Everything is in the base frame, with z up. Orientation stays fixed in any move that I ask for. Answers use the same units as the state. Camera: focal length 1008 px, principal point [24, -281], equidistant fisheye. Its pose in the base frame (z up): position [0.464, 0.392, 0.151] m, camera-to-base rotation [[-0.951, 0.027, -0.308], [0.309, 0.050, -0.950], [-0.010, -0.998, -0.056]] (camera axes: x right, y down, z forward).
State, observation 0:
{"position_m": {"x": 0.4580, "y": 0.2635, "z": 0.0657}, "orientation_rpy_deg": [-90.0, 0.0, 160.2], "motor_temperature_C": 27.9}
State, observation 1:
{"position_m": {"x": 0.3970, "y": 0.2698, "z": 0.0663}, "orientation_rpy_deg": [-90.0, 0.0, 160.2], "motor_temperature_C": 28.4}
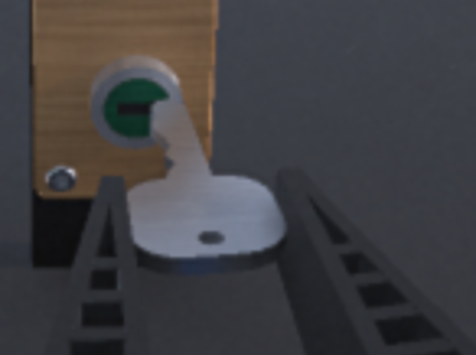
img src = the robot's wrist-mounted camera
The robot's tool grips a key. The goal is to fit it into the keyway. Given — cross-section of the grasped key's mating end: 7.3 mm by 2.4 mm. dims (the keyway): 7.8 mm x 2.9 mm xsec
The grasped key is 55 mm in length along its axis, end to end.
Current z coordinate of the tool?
0.0663
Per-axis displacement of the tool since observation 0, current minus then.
{"x": -0.0610, "y": 0.0063, "z": 0.0006}
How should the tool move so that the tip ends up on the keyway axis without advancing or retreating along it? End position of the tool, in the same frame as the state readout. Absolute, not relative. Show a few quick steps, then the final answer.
Now at {"x": 0.3970, "y": 0.2698, "z": 0.0663}
Move by {"x": 0.0047, "y": -0.0017, "z": -0.0014}
x: 0.3970 + 0.0047 = 0.4017
y: 0.2698 - 0.0017 = 0.2681
z: 0.0663 - 0.0014 = 0.0649
=> {"x": 0.4017, "y": 0.2681, "z": 0.0649}
